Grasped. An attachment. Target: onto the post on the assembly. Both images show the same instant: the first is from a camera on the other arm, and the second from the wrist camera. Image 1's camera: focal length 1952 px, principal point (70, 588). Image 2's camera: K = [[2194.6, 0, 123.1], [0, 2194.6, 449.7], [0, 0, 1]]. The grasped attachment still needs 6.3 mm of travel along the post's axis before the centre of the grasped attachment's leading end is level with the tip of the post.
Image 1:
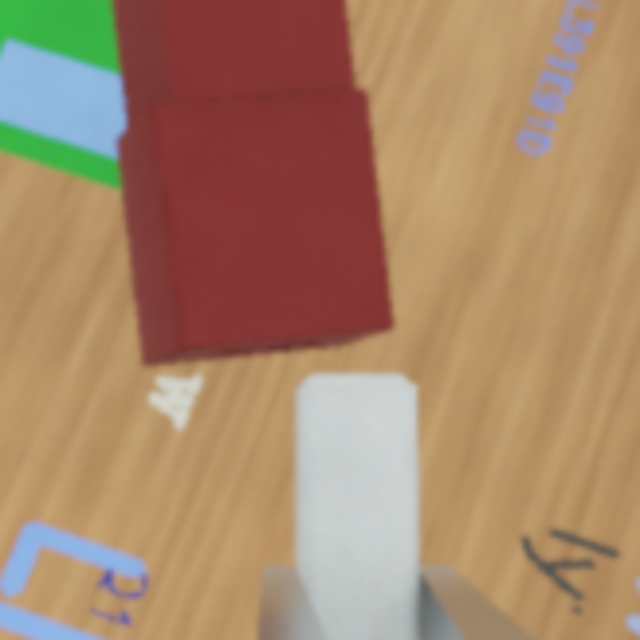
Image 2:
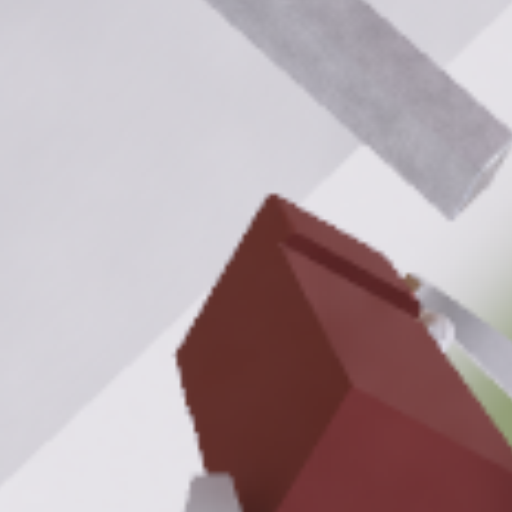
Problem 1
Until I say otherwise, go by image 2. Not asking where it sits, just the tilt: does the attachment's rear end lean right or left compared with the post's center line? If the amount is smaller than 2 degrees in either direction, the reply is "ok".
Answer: ok
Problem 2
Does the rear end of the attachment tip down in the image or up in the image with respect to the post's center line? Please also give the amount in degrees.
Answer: Down, 9.9 degrees
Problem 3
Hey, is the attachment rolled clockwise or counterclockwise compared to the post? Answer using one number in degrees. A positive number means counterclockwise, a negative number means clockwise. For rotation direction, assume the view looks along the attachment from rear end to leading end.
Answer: 12.3
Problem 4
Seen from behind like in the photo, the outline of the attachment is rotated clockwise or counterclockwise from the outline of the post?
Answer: counterclockwise
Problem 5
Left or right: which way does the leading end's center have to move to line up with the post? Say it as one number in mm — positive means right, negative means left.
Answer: 17
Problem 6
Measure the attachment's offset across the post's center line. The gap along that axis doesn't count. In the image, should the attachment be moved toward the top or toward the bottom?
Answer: Bottom
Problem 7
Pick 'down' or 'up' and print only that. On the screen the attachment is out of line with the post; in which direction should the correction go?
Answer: down
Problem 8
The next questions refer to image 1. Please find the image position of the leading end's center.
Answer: (265, 348)
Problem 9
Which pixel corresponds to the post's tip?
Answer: (355, 377)
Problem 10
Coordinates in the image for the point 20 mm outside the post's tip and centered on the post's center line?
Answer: (352, 168)
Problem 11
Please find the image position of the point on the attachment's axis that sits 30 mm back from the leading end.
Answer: (231, 54)
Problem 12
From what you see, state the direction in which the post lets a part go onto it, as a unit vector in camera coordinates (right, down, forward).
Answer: [0.00, 1.00, -0.09]
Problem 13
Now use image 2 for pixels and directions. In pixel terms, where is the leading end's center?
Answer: (280, 308)
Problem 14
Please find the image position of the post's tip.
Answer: (417, 354)
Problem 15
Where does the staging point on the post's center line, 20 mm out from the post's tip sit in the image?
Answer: (444, 367)
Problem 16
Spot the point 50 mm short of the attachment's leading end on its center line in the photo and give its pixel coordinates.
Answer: (335, 428)
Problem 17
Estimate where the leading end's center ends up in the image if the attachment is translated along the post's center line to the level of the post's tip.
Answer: (276, 306)
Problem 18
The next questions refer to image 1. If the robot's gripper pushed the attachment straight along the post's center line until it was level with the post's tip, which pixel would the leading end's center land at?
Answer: (266, 409)
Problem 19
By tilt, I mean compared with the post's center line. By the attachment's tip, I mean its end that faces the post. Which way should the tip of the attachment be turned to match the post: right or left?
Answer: Left
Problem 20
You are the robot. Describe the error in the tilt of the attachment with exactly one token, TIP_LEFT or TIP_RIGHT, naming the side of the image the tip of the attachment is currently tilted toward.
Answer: TIP_RIGHT
